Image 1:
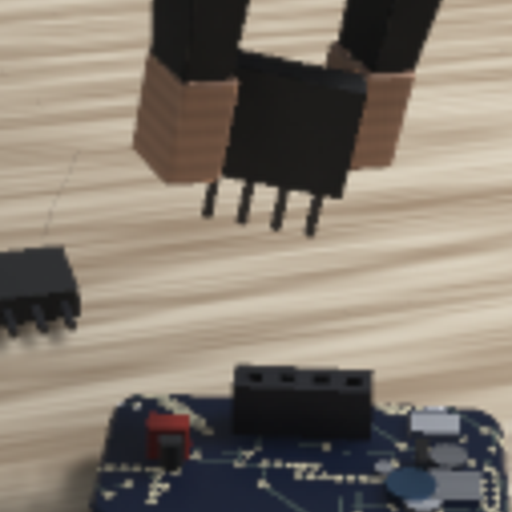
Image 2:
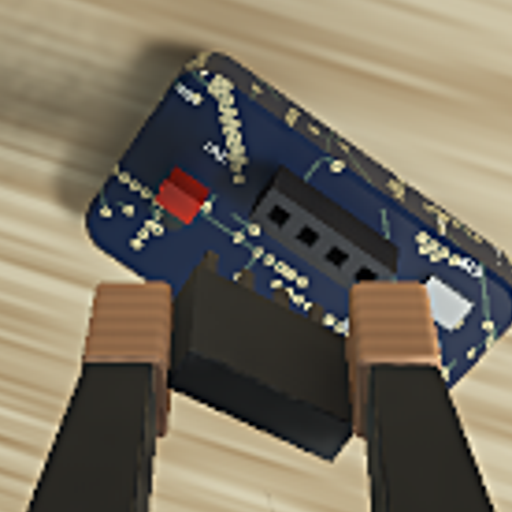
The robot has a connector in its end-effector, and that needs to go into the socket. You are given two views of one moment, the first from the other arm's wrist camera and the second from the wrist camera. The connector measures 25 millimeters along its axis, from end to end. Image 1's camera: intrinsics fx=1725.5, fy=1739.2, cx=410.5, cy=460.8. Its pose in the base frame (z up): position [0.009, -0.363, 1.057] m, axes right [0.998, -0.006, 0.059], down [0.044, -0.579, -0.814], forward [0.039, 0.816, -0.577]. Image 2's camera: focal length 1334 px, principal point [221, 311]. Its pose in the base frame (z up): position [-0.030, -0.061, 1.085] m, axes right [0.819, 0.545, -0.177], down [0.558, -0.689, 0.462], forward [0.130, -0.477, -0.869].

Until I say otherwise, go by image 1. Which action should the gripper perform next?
Tilt the connector's back end 11° to the left, pivoting on its leading end. Roll it 4° clockwise, as seen from its back end. Move the connector 7.3 mm to the right and 2.8 mm nearer to the camera. Then push it straight in.
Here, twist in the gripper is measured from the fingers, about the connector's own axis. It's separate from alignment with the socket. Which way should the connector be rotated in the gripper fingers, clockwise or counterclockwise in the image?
Counterclockwise
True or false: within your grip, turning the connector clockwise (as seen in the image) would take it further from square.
True
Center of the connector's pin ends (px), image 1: [258, 225]
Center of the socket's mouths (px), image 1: [303, 378]
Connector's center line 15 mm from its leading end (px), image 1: [278, 133]
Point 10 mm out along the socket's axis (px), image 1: [305, 321]
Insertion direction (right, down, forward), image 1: [-0.06, 0.81, 0.58]
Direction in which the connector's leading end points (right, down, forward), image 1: [-0.24, 0.79, 0.56]
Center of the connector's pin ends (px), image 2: [263, 283]
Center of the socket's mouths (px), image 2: [321, 247]
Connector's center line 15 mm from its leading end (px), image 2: [263, 354]
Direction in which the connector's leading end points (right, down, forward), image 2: [0.03, -0.56, 0.83]
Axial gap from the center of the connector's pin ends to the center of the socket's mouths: 24.5 mm
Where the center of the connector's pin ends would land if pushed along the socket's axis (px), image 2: [289, 205]
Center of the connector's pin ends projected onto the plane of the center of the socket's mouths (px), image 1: [257, 367]
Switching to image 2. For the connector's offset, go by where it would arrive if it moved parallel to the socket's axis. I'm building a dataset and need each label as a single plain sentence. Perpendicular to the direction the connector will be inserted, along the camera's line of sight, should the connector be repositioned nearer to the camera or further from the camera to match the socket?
It should be repositioned further from the camera.
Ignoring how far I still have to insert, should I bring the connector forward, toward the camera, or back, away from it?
I should bring it back.
